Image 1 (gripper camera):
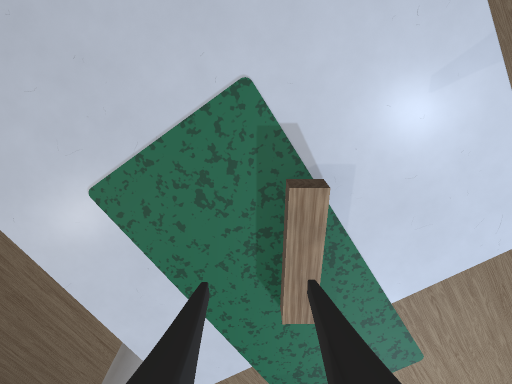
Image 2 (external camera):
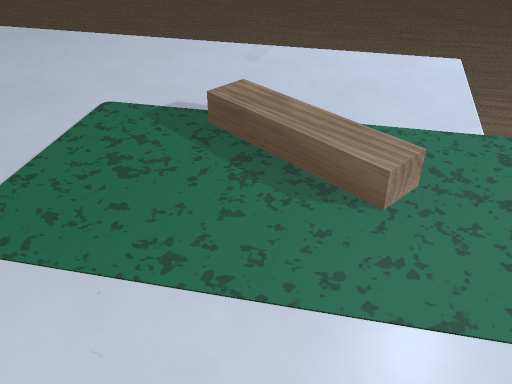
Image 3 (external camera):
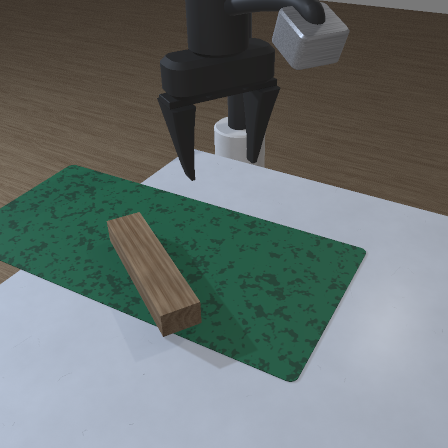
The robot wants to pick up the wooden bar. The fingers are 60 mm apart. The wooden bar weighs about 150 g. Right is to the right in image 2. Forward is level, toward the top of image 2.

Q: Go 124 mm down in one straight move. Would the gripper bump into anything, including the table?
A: No.
